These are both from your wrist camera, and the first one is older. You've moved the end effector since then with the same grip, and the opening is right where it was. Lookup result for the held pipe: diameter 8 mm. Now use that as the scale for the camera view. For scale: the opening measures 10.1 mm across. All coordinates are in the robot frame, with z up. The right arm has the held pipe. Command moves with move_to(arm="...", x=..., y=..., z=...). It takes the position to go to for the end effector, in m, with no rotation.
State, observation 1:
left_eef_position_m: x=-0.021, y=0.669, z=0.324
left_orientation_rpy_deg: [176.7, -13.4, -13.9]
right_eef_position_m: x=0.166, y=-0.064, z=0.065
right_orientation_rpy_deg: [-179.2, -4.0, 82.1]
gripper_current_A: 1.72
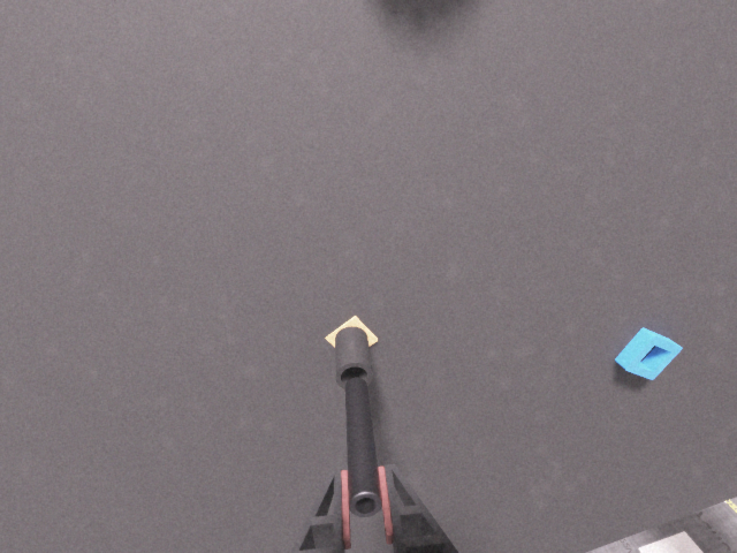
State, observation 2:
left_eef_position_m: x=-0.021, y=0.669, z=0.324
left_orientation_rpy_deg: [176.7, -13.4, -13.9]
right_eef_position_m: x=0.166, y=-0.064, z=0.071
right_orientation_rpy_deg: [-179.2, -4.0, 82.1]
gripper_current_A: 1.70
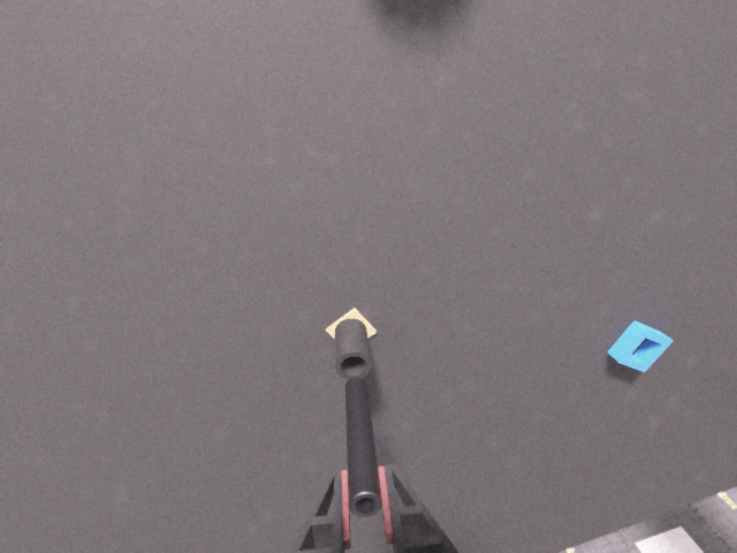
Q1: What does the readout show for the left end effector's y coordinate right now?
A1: 0.669

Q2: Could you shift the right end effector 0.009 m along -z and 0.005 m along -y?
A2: move_to(arm="right", x=0.166, y=-0.069, z=0.062)

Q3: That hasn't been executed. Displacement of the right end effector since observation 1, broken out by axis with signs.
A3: x=0.000, y=0.000, z=0.006
